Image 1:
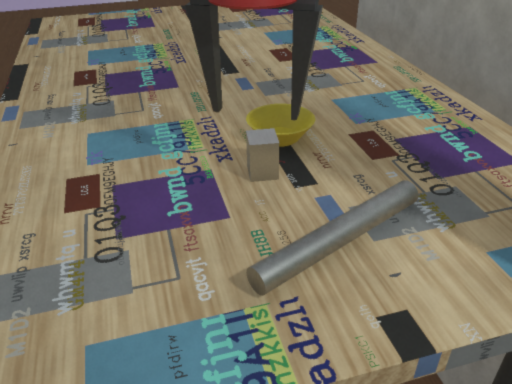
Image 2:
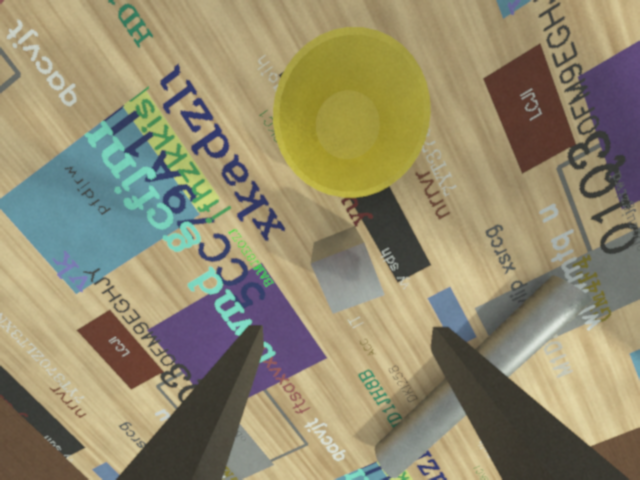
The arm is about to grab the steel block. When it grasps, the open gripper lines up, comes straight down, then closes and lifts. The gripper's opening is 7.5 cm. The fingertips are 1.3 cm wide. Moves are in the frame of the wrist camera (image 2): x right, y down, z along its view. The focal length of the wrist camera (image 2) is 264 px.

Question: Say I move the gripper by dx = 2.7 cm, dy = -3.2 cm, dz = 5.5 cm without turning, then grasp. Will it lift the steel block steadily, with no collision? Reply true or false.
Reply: false
